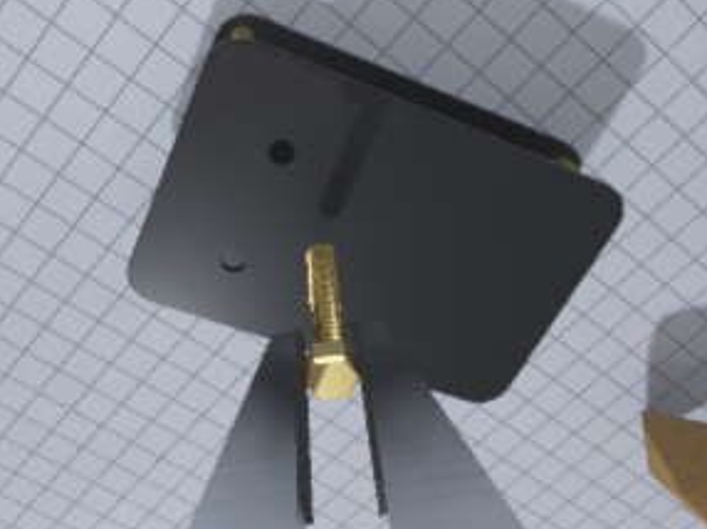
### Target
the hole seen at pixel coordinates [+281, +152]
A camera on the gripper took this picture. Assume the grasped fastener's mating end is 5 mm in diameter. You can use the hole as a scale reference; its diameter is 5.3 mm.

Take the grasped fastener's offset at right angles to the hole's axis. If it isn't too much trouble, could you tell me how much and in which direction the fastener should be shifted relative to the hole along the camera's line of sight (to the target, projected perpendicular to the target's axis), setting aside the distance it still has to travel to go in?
19 mm toward the camera
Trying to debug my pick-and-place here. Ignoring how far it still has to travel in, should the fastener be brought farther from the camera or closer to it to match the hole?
Closer
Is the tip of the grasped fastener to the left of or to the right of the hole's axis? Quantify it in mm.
7 mm right
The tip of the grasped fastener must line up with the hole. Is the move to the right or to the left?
left
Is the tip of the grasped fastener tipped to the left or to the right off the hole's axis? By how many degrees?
0°
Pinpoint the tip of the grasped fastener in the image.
[320, 252]
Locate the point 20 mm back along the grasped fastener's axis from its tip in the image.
[326, 317]
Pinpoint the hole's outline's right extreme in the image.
[295, 152]
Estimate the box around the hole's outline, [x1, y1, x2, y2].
[268, 139, 295, 165]
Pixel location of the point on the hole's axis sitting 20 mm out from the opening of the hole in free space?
[281, 201]
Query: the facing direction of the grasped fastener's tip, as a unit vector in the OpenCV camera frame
[-0.04, -0.39, 0.92]
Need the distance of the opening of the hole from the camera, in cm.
12.8 cm
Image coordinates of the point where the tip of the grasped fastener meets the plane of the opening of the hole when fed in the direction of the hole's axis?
[319, 237]
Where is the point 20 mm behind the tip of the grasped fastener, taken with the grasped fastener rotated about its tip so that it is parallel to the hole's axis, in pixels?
[326, 317]
